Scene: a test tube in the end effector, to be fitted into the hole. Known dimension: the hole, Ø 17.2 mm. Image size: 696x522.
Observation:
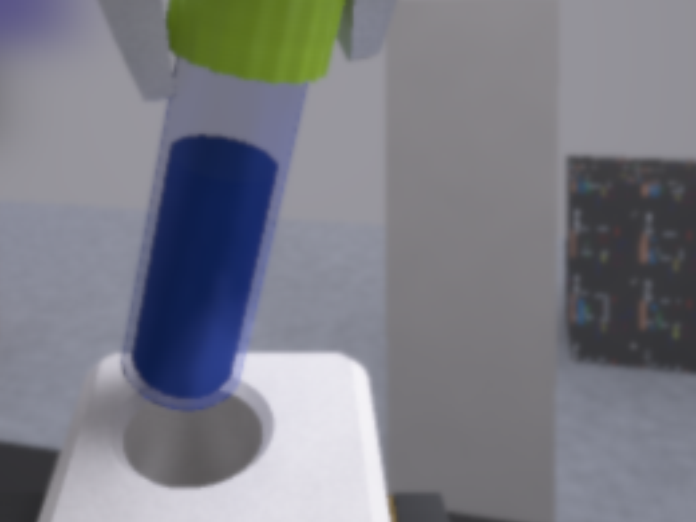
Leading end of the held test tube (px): (180, 372)
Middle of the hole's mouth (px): (192, 425)
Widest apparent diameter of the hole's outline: 141 px
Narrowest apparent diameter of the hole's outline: 99 px
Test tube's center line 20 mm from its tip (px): (209, 231)
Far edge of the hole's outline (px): (190, 379)
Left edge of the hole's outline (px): (122, 431)
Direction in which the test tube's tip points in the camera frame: [-0.20, 0.94, 0.27]
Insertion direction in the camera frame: [0.00, 0.95, 0.30]
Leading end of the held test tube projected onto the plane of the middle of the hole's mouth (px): (181, 403)
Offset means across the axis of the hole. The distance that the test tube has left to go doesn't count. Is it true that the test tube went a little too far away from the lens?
Yes
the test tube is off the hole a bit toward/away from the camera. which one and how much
away, 4 mm
